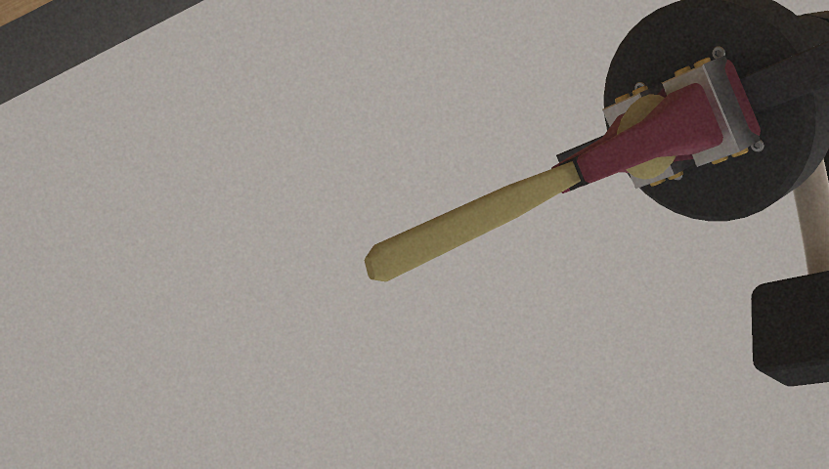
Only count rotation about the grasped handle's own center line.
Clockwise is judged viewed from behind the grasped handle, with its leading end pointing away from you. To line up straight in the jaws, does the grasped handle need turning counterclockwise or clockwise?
clockwise

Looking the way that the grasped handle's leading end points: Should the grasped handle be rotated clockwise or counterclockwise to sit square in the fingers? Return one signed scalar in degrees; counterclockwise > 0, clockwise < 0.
-14

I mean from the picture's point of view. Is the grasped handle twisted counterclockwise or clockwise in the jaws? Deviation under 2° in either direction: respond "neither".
clockwise
